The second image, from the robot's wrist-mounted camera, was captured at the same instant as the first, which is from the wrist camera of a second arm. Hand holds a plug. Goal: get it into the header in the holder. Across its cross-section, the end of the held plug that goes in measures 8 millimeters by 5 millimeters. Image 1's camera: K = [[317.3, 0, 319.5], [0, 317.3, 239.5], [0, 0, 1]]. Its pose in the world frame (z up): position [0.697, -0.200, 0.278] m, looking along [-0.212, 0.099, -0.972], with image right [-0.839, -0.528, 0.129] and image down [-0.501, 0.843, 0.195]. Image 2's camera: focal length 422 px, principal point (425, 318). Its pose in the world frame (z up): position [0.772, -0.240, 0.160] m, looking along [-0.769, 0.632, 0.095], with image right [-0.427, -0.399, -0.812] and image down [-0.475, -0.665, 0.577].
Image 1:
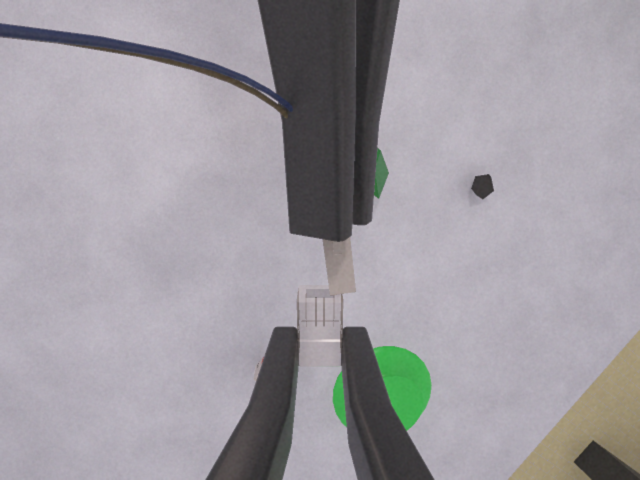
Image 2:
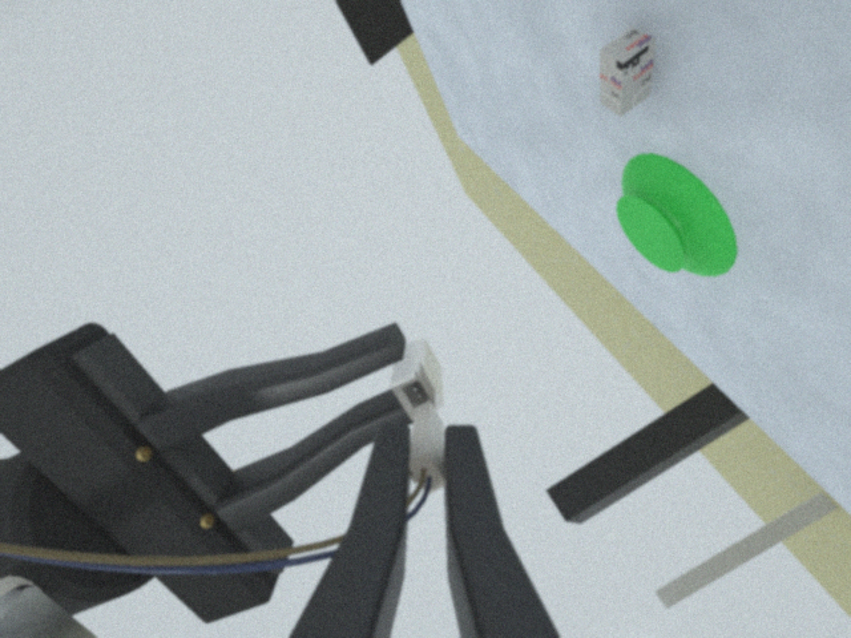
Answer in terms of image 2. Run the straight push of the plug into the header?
Not yet. Tilt the plug's rear end 8.0 deg to the far side, pivoting on its leading end. Shift the plug 3.6 mm left and 5.9 mm to the near side. Then push it straight in.
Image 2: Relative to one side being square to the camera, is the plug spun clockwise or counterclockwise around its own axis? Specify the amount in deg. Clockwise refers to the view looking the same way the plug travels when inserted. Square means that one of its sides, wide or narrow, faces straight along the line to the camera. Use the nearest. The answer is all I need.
31.3 deg counterclockwise
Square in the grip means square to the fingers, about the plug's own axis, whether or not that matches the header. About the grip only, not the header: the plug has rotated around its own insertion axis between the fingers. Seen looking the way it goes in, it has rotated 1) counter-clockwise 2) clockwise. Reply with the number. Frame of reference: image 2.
1
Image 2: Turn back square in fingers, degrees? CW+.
+30.0°
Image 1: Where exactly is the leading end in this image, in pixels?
(342, 290)
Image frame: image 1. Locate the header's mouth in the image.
(319, 293)
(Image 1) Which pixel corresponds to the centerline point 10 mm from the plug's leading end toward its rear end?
(338, 260)
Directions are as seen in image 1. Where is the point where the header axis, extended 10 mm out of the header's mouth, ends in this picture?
(319, 263)
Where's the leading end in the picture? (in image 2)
(429, 414)
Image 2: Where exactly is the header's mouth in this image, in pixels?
(417, 395)
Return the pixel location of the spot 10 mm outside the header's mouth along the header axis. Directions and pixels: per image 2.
(416, 415)
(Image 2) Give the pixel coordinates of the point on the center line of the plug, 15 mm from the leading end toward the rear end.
(428, 441)
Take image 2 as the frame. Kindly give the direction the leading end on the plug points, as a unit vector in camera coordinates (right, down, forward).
[0.02, -0.24, 0.97]
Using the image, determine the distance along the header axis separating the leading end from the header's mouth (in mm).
0.7
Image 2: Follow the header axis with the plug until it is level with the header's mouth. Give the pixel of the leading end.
(429, 413)
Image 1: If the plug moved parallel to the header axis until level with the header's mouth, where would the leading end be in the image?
(342, 292)
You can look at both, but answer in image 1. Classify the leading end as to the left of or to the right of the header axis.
Right
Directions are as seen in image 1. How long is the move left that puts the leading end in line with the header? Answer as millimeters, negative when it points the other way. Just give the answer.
6.9
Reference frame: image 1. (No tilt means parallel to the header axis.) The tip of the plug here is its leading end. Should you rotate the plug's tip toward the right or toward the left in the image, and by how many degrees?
Toward the left, 7.6°
